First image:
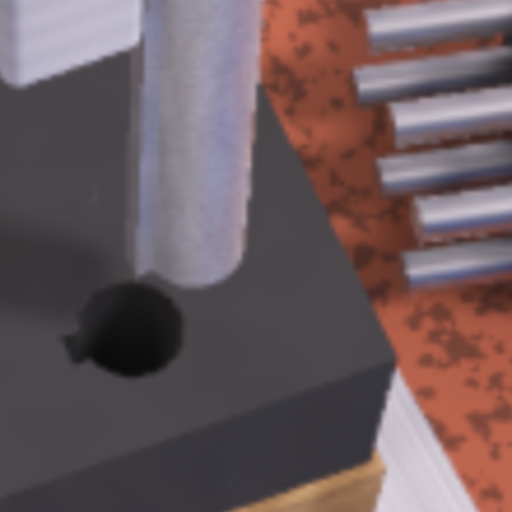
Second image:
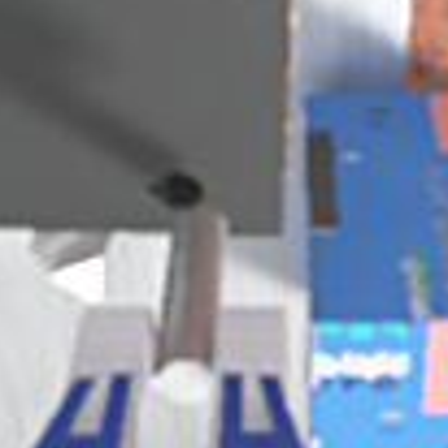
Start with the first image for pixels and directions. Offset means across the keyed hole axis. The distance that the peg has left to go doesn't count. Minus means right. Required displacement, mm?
3.9 mm

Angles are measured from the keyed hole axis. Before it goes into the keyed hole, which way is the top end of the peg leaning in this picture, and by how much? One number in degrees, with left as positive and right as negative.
2°

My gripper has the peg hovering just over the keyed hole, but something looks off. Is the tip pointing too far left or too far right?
Too far right.

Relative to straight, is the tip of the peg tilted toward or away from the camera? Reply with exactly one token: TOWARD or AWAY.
TOWARD

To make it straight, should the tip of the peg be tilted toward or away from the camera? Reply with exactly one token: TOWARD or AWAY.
AWAY

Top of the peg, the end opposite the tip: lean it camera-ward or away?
Camera-ward

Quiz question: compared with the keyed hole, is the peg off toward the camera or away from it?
Away from it
